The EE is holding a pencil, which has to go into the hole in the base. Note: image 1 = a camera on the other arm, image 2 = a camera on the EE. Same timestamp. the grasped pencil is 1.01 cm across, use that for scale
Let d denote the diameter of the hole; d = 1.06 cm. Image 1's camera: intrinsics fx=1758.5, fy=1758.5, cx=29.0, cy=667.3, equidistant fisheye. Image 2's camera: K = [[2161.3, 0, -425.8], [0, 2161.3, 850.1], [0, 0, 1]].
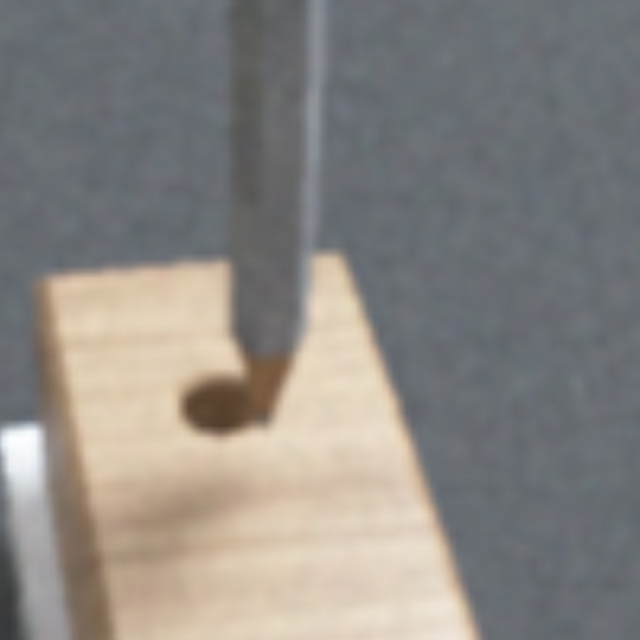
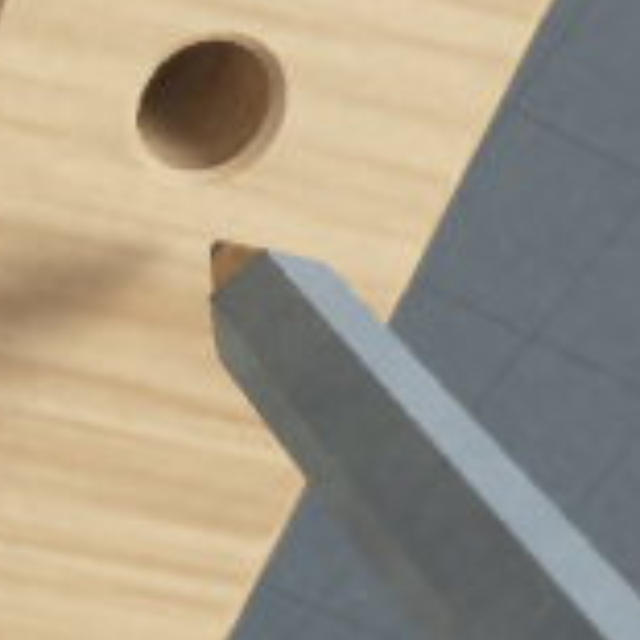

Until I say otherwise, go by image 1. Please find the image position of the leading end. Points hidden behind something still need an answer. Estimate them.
(265, 429)

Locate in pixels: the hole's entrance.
(218, 402)

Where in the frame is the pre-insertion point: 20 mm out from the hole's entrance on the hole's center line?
(226, 284)

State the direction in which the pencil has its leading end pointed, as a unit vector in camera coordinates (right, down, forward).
[0.06, 0.67, 0.74]

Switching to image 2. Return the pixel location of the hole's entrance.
(206, 111)

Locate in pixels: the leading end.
(217, 246)

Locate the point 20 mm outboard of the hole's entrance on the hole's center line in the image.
(276, 212)

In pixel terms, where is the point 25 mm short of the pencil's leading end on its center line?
(311, 360)

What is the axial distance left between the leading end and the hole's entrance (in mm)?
3.6

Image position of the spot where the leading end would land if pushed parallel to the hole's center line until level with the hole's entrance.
(206, 228)

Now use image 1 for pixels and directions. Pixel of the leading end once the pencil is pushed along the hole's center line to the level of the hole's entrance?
(263, 449)

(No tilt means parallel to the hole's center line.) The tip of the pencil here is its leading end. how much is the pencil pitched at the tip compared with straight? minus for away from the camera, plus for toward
+5°

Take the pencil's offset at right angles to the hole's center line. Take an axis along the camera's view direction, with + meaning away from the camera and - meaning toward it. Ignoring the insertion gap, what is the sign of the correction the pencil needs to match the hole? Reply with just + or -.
+

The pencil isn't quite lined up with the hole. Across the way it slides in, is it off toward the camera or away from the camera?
toward

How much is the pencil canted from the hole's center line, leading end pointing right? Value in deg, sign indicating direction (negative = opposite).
3
